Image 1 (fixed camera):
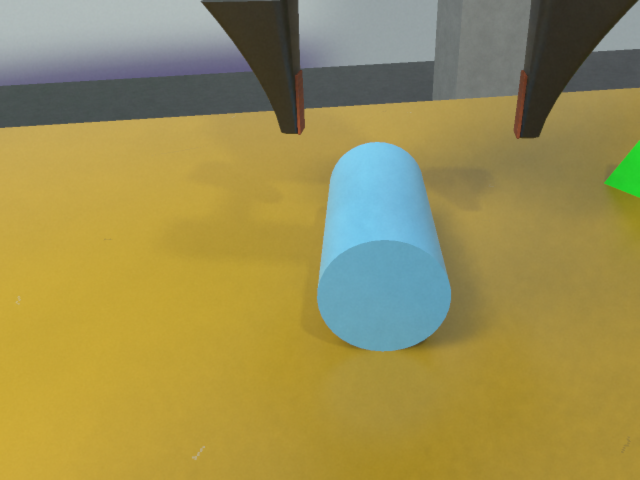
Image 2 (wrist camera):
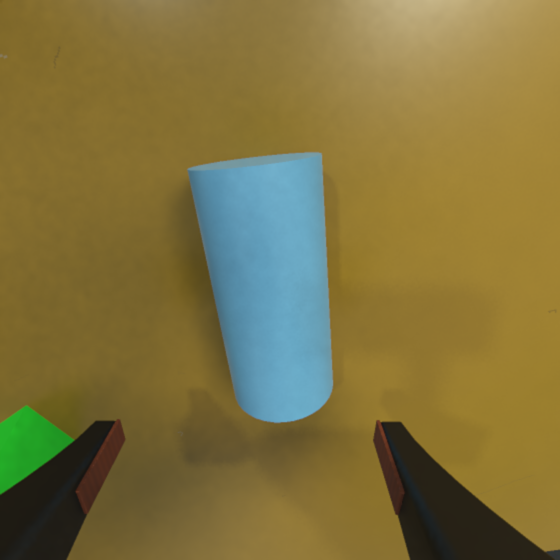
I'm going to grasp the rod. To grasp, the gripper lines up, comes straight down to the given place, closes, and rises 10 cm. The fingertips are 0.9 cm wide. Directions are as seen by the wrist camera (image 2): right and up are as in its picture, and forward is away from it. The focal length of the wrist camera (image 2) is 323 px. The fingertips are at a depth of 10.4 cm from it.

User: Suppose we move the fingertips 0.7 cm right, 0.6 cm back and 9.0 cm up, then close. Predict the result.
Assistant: It slips out as the fingers close.

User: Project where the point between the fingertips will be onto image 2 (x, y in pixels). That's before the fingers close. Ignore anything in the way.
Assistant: (270, 141)

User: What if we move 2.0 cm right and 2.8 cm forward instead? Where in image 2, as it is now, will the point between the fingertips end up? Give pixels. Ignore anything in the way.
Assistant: (304, 397)

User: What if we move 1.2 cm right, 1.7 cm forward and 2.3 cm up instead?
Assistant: (285, 347)

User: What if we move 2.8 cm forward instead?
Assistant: (255, 398)

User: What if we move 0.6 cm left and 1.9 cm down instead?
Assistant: (230, 488)

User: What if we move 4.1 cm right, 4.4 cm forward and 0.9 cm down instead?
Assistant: (348, 404)

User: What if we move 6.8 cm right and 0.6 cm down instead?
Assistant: (460, 448)

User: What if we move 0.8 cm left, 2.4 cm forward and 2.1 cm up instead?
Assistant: (234, 347)
